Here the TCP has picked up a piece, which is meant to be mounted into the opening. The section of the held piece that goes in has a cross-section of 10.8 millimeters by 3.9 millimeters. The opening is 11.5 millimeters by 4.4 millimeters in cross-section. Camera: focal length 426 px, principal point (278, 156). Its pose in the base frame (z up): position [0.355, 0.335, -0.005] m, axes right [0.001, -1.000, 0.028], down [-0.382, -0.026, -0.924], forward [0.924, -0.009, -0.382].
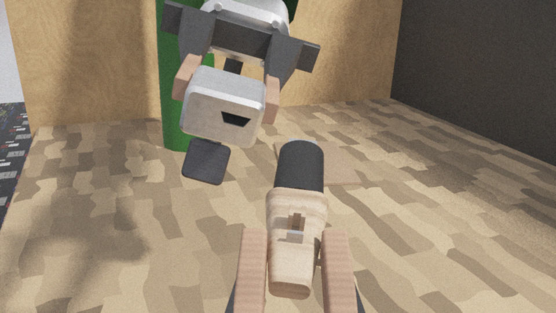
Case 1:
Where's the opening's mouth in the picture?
(234, 120)

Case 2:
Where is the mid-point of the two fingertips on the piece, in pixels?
(294, 241)

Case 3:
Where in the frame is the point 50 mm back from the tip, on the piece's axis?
(294, 229)

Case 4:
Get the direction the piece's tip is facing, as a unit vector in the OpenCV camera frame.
[0.09, -0.52, 0.85]

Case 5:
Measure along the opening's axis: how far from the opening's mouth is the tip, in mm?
5.0 mm

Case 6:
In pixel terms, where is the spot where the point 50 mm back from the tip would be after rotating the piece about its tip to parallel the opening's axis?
(310, 233)

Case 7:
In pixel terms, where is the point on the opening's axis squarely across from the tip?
(233, 126)

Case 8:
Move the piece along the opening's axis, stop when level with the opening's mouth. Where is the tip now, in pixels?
(302, 136)

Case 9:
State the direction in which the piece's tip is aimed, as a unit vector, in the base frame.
[0.98, -0.09, 0.16]

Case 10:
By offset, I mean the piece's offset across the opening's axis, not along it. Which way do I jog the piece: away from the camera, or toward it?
toward

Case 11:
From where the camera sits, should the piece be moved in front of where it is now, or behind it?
in front

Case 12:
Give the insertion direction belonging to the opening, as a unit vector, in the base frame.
[0.98, 0.00, 0.18]

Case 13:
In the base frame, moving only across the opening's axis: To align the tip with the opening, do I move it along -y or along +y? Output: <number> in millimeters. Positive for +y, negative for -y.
26.5

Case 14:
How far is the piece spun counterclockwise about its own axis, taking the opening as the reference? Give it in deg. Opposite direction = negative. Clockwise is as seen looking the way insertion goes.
12

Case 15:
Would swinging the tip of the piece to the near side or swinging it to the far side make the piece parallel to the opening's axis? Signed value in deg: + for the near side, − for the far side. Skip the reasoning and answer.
1
